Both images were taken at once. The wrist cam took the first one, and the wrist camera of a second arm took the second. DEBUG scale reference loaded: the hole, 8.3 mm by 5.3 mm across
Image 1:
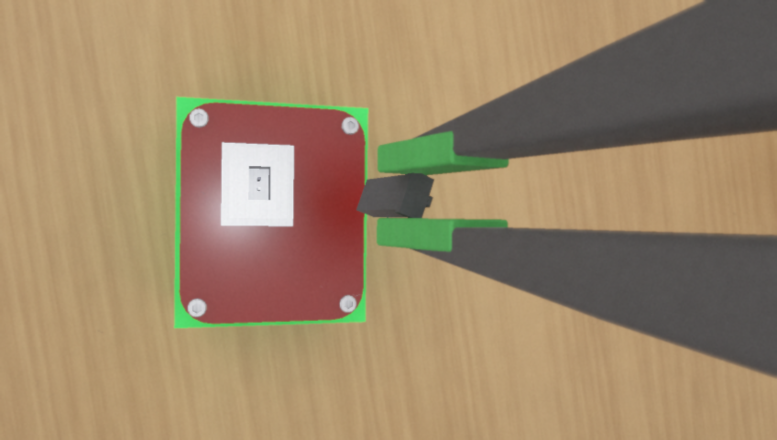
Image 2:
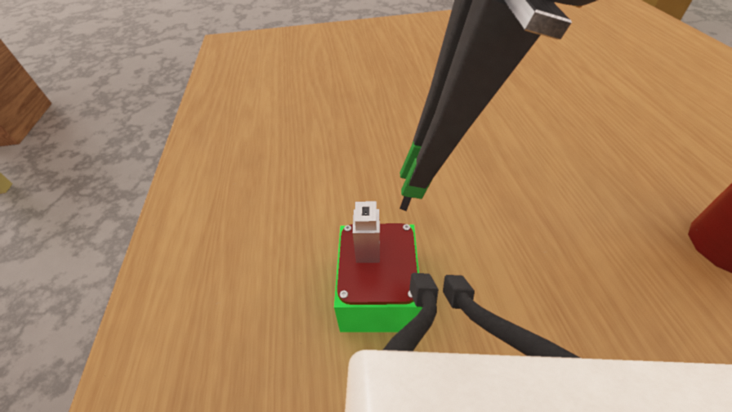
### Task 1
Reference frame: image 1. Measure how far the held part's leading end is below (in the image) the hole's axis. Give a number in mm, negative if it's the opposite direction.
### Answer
+3.8
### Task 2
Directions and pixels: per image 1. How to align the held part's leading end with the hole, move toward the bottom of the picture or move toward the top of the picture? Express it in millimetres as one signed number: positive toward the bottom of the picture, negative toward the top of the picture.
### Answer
-3.8
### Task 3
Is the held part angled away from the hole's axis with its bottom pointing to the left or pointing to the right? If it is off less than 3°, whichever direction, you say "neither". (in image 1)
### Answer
left
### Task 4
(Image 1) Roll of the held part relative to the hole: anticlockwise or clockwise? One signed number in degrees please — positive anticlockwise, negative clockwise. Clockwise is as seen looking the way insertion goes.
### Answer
-19.7
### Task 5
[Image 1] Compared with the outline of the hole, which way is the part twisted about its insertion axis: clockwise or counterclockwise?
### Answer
It's twisted clockwise.
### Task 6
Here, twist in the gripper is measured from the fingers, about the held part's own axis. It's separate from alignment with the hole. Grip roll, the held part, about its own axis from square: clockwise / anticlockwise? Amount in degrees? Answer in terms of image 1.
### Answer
clockwise, 19.7°
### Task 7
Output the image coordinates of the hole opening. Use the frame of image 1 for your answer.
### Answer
(259,183)
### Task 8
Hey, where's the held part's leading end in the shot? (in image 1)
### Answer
(369,198)
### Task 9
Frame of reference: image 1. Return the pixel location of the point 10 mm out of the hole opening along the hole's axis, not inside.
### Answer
(261,180)
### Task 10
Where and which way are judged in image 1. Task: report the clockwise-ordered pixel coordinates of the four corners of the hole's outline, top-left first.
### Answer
(248,165), (270,166), (270,200), (248,199)
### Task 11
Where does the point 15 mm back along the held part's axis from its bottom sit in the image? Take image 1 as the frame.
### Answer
(397,196)
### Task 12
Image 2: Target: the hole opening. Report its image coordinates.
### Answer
(365,211)
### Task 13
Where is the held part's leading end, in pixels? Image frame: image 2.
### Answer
(404,206)
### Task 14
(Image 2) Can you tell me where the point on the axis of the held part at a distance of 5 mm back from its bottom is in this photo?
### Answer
(406,201)
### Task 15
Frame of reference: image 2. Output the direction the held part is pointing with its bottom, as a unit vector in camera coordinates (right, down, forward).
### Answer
[-0.16, 0.66, 0.74]
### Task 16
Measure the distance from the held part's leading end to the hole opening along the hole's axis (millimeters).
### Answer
8.1 mm
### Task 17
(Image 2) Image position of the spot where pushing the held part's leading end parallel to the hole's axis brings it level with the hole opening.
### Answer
(403,214)
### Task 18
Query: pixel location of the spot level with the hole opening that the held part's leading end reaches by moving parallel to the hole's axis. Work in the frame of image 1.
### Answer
(362,199)
